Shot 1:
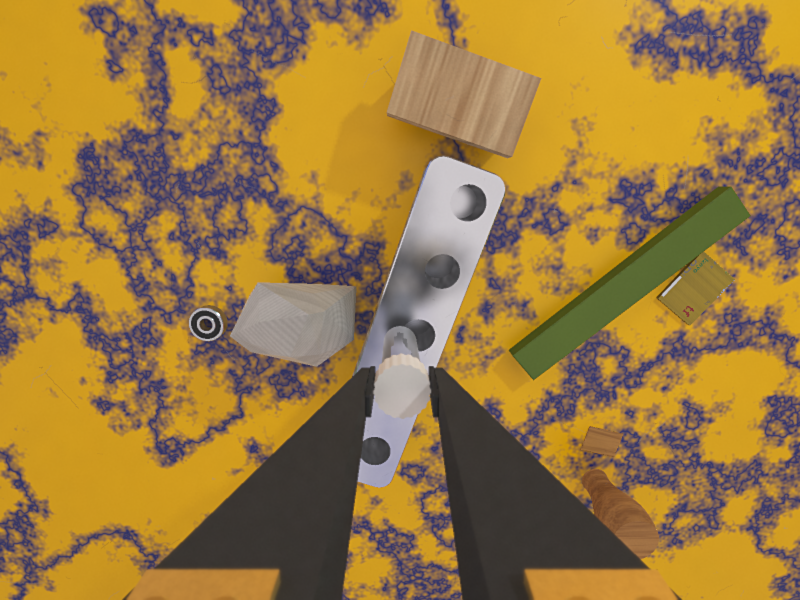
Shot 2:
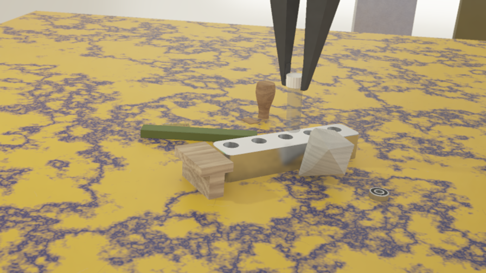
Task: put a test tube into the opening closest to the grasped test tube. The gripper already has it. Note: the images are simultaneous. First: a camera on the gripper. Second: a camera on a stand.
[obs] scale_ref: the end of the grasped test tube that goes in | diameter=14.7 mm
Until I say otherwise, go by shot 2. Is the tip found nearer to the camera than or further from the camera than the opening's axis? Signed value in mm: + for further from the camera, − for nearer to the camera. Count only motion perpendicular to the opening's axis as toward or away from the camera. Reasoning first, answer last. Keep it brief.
Shot 2: tip at (293, 130), opening at (285, 136)
Shot 1: tip at (400, 341), opening at (418, 335)
Let g be the gap along the axis, d the offset away from shot 2's camera, and s the offset to the right in shot 2
s ≈ 6.9 mm
In shot 2 it looks 7.0 mm out along the axis: 0.94 g + 0.35 d = 7.0
In shot 1 it looks 1.7 mm out along the axis: 0.32 g + 0.84 d + 0.44 s = 1.7
Solving: g = 9.4 mm, d = -5.2 mm
So: -5.2
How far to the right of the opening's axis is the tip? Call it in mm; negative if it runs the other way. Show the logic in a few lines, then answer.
Tip at (293, 130), opening at (285, 136)
Gap along the axis ≈ 9.3 mm
Pushed straight in, it lands at (292, 139)
Its miss has a component of 6.8 px to the right
Scale that way ≈ 0.97 px/mm
Offset = 6.8 / 0.97 = 7.0 mm
So: 7.0
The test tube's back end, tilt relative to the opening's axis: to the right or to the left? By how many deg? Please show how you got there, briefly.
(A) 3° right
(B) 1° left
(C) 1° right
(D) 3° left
Tip at (293, 130)
50 mm back along its center line: (295, 83)
If it were straight, that would be at (297, 83)
The difference has a component of 2.4 px to the left
At about 1.02 px/mm, that's 2.4 / 1.02 = 2.4 mm
Its back end leans asin(2.4 / 50) = 3° that way, so its tip points to the right
So: D
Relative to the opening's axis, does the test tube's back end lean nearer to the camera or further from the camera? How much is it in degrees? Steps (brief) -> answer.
If it were straight, the test tube would be seen about 70° from end-on
It's seen about 68° from end-on
Its back end leans 70 - 68 = 2° nearer to the camera, so its tip points further from the camera
So: 2° nearer
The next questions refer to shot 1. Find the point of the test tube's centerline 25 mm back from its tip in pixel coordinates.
(400, 358)
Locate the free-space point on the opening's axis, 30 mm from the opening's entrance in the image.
(421, 359)
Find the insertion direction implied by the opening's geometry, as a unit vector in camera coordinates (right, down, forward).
[0.00, -0.23, 0.97]
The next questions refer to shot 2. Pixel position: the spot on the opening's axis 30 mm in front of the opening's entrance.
(288, 109)
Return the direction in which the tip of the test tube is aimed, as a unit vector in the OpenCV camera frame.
[-0.01, 0.92, 0.39]
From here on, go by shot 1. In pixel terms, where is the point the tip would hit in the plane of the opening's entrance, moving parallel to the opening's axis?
(400, 335)
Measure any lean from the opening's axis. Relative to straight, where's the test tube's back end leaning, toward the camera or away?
It's leaning toward the camera.
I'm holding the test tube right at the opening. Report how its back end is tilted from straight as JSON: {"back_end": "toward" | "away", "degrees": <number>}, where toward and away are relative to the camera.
{"back_end": "toward", "degrees": 3}
